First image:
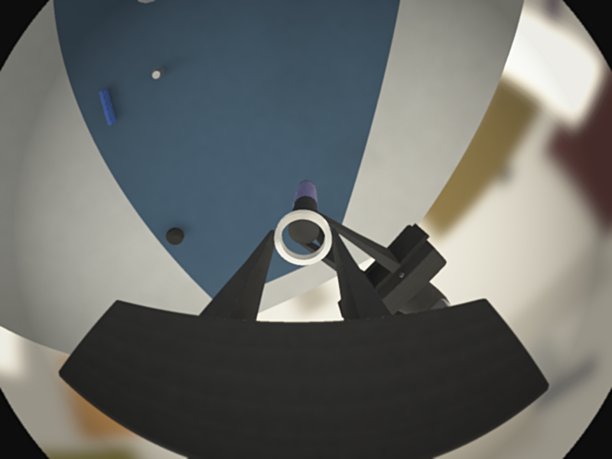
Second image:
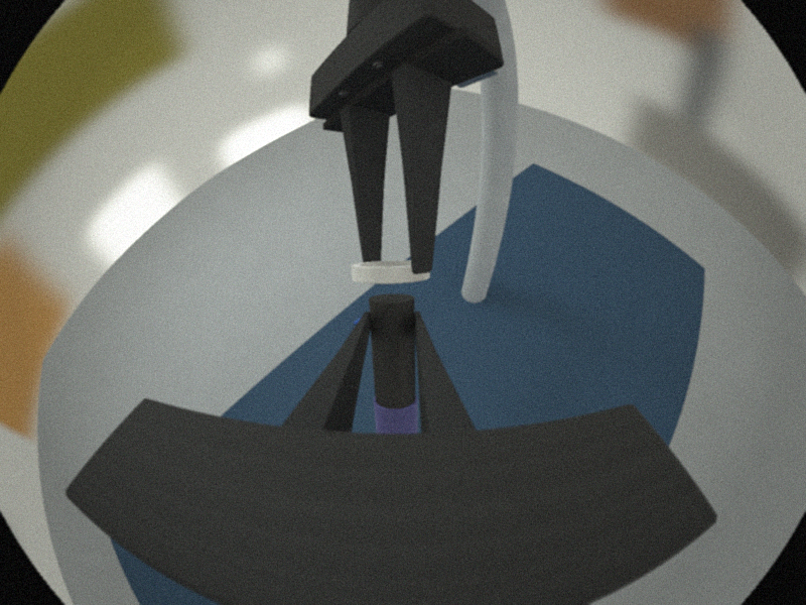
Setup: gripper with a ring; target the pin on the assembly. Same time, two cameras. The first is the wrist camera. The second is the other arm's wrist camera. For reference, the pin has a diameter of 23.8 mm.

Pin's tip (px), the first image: (303, 230)
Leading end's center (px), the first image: (303, 236)
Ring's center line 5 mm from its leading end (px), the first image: (303, 239)
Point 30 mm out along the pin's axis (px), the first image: (302, 248)
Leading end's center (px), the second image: (390, 277)
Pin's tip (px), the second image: (391, 298)
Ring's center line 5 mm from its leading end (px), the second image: (390, 268)
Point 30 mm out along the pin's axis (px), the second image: (389, 239)
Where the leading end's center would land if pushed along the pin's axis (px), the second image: (391, 298)
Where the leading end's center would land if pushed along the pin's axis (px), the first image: (303, 230)
